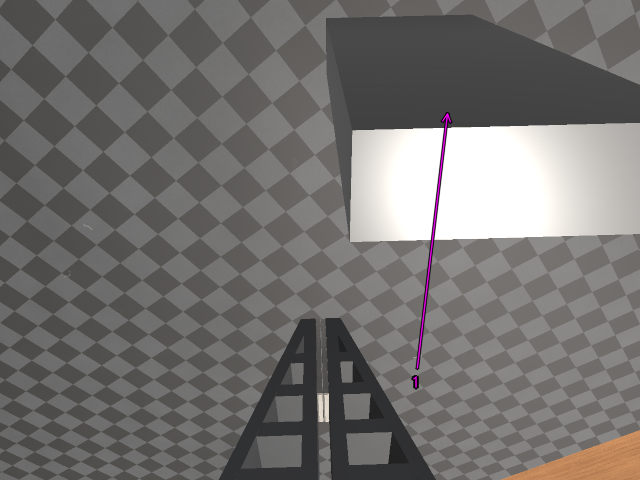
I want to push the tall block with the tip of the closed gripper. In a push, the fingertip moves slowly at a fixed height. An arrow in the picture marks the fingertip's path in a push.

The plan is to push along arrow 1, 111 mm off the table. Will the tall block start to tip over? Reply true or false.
true
